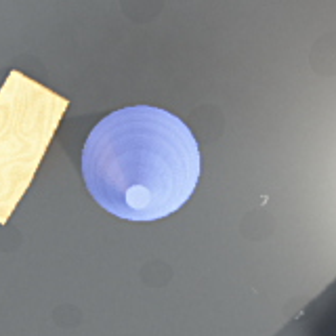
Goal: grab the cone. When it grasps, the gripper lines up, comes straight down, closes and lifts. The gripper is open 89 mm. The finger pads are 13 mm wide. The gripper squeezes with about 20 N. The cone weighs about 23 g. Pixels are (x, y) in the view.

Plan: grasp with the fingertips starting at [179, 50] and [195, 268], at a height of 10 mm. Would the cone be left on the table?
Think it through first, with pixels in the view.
Way in: clear.
The fingers overlap it by 9 mm from their tips.
They meet a corner or a slope.
That's too steep for friction to hold.
Answer: Yes
